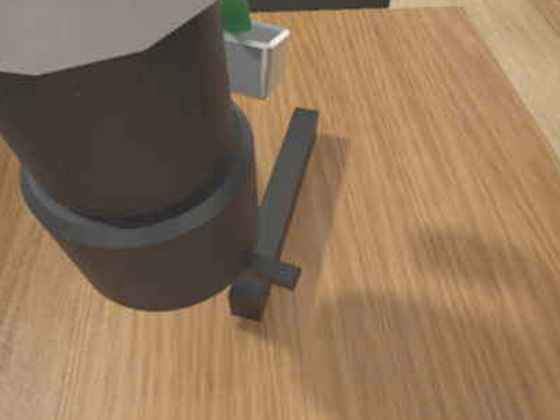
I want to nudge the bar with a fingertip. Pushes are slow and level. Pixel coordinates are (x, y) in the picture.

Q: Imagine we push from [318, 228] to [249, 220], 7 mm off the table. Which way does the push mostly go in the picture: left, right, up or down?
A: left

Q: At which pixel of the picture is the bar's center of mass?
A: [280, 201]

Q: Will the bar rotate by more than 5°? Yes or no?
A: Yes
